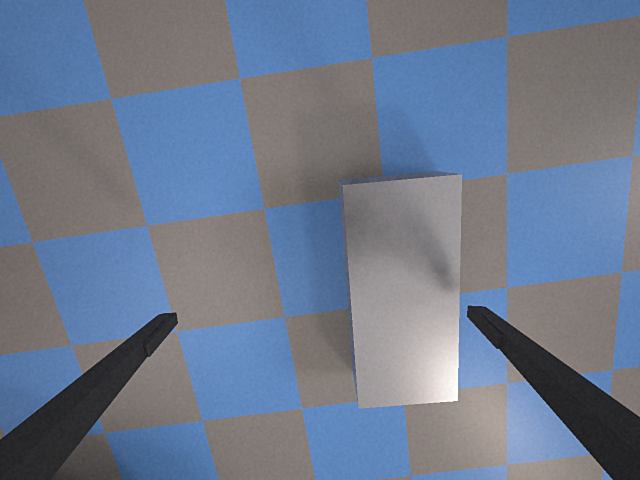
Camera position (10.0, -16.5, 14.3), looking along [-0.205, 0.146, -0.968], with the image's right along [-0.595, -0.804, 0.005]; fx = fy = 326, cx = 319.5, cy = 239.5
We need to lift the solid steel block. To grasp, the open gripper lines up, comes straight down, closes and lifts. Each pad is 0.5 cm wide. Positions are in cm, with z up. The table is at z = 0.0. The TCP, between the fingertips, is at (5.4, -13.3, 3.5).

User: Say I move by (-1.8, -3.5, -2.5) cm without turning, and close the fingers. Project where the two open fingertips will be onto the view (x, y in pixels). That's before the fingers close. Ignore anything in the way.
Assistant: (288, 276) and (532, 270)

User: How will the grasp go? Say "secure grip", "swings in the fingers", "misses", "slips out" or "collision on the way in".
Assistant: secure grip

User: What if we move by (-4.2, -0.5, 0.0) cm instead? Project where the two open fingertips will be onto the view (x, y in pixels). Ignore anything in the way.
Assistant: (259, 389) and (531, 382)

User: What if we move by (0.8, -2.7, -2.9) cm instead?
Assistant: (239, 238) and (482, 232)

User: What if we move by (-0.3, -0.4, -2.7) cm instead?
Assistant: (214, 286) and (451, 281)

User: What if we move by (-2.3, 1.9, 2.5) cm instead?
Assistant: (150, 441) and (485, 433)

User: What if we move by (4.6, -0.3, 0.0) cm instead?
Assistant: (88, 211) and (403, 203)

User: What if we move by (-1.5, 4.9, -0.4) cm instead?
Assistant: (117, 404) and (376, 398)

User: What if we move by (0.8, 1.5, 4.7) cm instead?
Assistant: (17, 429) and (485, 418)
